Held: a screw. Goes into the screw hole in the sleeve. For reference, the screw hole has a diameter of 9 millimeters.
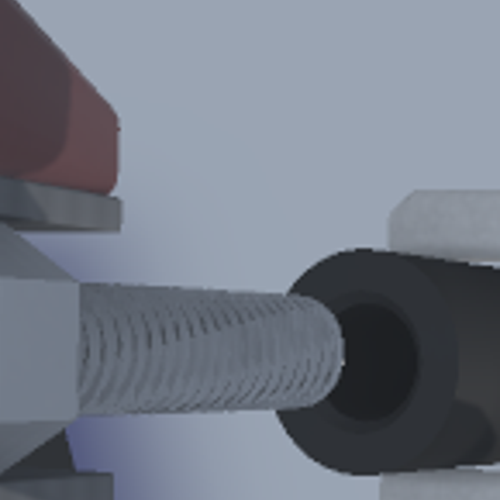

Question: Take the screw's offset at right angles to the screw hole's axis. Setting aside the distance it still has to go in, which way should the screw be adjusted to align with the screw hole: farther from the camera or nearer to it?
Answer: Farther
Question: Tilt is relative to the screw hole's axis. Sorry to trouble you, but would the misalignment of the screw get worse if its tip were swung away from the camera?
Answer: No
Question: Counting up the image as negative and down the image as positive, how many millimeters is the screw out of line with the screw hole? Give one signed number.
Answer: -0.6 mm
